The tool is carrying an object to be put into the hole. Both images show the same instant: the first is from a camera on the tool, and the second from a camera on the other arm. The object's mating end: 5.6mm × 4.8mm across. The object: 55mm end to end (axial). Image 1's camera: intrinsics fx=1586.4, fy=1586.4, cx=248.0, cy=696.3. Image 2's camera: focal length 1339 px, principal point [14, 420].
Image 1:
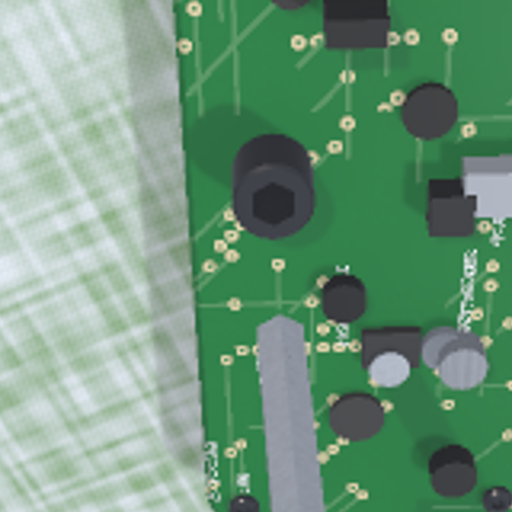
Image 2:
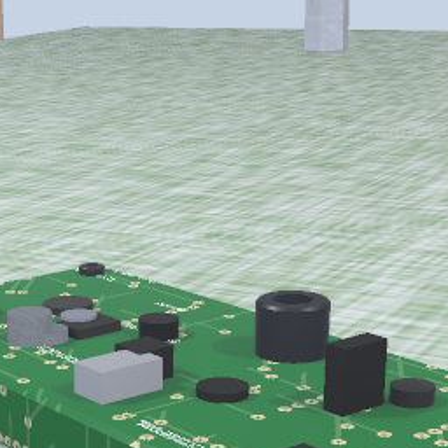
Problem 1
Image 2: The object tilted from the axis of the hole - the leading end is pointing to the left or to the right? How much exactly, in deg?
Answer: Right, 1°
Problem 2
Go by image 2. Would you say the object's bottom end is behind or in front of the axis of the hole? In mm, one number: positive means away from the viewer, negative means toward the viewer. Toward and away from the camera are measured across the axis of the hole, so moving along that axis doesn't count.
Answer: -3
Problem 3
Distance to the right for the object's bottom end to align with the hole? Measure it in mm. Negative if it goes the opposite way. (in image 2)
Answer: -3
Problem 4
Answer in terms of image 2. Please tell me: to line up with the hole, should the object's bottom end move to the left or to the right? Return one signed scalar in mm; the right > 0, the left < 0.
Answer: -3
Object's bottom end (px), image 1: [280, 335]
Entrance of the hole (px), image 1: [273, 204]
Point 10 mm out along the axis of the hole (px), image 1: [275, 249]
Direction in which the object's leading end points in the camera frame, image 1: [-0.05, -0.74, 0.67]
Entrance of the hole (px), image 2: [293, 299]
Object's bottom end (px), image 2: [326, 51]
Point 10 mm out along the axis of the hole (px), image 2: [295, 227]
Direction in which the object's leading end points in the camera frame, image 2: [0.07, 0.93, 0.36]
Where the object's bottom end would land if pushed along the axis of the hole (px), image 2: [315, 305]
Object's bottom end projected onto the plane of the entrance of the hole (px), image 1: [273, 171]
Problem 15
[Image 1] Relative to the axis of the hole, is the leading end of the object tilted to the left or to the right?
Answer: Left
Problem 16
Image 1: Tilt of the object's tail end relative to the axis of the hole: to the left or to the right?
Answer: Right
